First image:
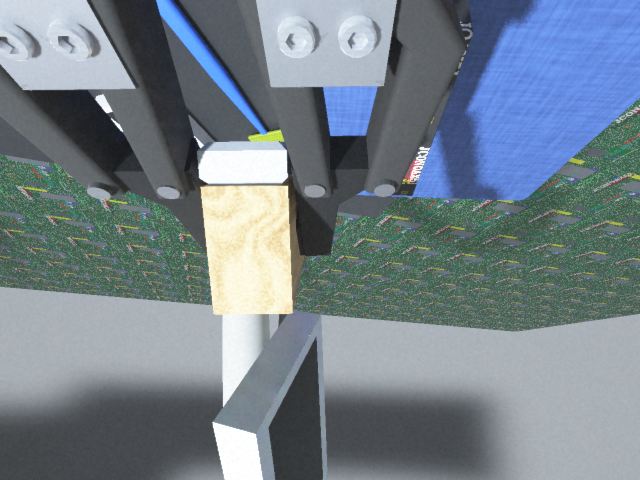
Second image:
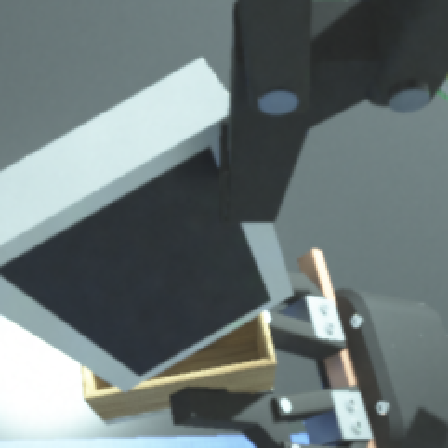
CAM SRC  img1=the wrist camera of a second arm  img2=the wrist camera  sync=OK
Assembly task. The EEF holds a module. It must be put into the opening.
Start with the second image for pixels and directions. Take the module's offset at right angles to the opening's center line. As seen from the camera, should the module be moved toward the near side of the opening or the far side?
far
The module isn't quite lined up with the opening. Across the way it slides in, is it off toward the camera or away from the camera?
toward
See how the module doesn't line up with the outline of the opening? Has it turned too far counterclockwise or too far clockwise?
counterclockwise
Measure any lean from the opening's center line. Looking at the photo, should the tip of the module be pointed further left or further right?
It should be pointed further left.
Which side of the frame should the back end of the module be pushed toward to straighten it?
Right
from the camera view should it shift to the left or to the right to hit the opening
to the left
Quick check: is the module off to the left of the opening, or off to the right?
It's off to the right.
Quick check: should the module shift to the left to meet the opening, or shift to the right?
It should shift to the left.
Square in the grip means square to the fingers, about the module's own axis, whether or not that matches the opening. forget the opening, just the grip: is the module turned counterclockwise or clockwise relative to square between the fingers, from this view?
counterclockwise
